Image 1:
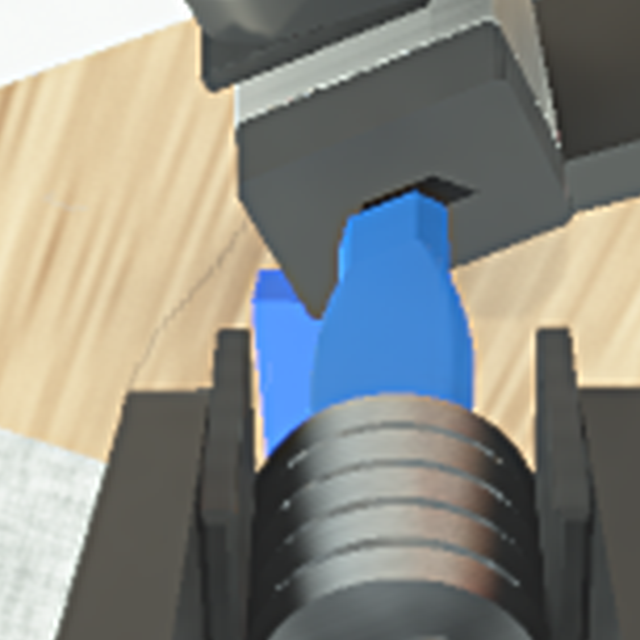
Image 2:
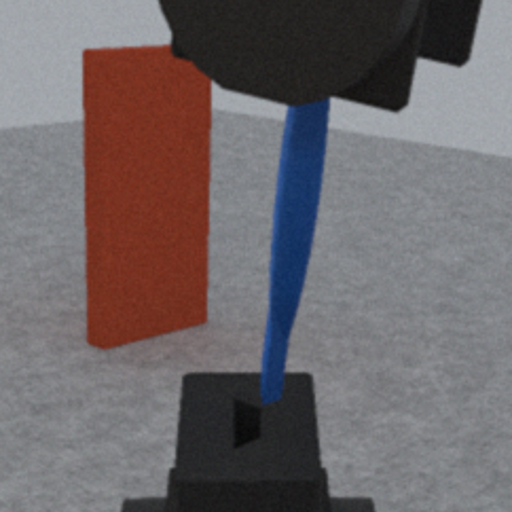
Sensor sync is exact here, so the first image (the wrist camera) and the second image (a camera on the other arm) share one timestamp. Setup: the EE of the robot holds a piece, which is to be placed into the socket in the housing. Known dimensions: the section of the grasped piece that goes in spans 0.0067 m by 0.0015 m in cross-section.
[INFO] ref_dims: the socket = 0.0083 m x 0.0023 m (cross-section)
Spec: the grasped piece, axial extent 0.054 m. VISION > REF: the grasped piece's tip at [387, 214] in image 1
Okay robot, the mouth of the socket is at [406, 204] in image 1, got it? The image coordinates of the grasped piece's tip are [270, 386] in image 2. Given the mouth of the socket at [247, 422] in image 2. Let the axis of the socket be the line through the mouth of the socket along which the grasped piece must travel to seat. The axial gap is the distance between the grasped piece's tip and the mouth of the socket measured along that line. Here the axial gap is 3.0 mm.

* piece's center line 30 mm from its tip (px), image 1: [395, 531]
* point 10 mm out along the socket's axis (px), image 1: [417, 308]
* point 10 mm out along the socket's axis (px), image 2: [247, 310]
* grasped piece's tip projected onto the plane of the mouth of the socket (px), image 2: [270, 419]
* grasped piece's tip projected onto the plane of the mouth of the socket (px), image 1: [384, 184]
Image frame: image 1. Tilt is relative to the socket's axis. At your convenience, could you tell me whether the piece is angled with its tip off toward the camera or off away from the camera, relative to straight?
Away
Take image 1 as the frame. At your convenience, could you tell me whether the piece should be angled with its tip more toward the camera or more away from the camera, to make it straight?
Toward
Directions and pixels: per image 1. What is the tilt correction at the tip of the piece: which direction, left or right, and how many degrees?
Left, 2°
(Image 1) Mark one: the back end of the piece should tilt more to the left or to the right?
right
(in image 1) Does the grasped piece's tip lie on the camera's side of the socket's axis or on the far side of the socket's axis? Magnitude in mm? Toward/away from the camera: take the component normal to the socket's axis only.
camera's side, 1.5 mm
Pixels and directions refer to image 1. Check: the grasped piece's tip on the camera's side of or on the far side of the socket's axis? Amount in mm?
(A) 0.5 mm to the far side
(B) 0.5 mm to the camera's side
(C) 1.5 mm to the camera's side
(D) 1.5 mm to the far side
C
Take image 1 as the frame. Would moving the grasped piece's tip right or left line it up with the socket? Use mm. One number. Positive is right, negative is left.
1.1
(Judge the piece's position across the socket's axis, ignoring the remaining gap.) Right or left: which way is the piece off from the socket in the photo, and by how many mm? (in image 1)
Left, 1.1 mm
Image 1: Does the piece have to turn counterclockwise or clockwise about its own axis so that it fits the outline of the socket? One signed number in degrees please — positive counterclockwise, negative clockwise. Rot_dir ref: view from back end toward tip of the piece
0
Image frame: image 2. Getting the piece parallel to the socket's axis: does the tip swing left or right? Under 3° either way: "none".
right
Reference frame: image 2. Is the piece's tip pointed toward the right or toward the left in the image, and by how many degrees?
Toward the left, 6°
